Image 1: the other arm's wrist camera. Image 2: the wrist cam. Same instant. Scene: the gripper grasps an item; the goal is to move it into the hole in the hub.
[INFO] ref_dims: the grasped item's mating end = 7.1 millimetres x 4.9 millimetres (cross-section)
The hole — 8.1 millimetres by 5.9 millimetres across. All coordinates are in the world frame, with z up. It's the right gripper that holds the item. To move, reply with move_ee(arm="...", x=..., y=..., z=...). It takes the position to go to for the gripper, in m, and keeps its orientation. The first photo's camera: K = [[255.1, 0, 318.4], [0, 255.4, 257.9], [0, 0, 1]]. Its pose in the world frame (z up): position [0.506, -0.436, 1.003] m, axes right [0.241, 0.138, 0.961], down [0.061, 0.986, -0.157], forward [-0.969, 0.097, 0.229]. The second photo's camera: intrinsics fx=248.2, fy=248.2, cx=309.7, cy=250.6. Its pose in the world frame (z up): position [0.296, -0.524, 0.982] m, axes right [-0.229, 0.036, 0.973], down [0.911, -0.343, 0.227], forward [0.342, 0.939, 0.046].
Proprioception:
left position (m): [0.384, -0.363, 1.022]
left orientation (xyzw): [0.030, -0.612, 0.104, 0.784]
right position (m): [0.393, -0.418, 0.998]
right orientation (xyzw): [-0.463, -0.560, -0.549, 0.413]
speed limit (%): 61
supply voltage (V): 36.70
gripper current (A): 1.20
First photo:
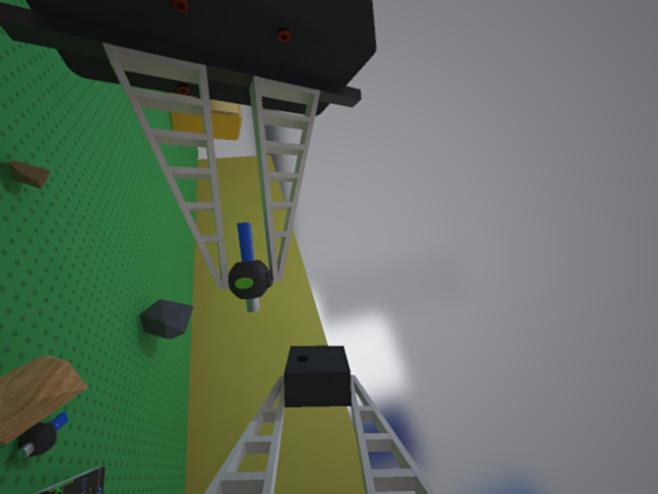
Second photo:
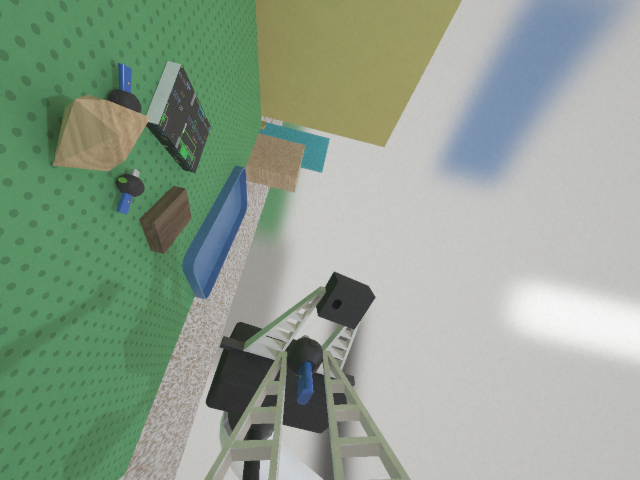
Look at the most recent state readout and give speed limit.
61%
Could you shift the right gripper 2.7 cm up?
move_ee(arm="right", x=0.393, y=-0.418, z=1.025)
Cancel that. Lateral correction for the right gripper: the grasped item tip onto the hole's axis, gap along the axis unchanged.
move_ee(arm="right", x=0.384, y=-0.415, z=1.021)
